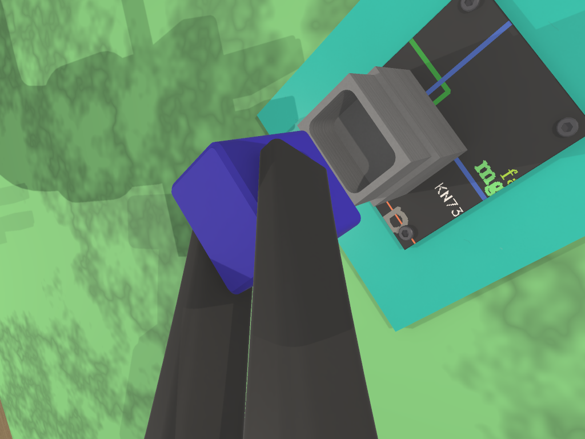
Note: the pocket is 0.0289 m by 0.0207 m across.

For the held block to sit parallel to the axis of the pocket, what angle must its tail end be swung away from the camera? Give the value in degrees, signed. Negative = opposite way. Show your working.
If it were straight, the held block would be seen about 35° from end-on
It's seen about 33° from end-on
Its tail end leans 35 - 33 = 2° towards the camera, so its leading end points away from the camera
=> +2
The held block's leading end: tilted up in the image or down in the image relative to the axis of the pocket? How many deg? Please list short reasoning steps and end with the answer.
Leading end at x=310, y=192
30 mm back along its center line: x=226, y=220
If it were straight, that would be at x=221, y=217
The difference has a component of 3.9 px down in the image
At about 5.33 px/mm, that's 3.9 / 5.33 = 0.7 mm
Its tail end leans asin(0.7 / 30) = 1° that way, so its leading end points up in the image
=> 1 degree up
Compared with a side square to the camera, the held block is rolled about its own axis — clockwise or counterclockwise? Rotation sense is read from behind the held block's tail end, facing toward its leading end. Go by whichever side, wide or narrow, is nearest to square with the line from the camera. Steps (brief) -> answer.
Across its leading end, its midline runs from x=284, y=151 to x=336, y=234
Square to the camera, that would run from x=294, y=145 to x=325, y=239
So it's rolled about 17° counterclockwise
=> Counterclockwise
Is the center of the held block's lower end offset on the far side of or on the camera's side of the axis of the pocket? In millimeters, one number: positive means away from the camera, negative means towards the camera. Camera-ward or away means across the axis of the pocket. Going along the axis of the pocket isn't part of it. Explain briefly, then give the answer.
Leading end at x=310, y=192, pocket at x=350, y=142
Gap along the axis ≈ 43.0 mm
Pushed straight in, it lands at x=388, y=170
Its miss has a component of 32.0 px towards the camera
Scale that way ≈ 2.89 px/mm
Offset = 32.0 / 2.89 = 11.1 mm
=> -11.1
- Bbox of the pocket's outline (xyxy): [305, 84, 400, 197]
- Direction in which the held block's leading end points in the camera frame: [0.55, -0.22, 0.80]
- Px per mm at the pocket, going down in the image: 3.2
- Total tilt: 2 degrees
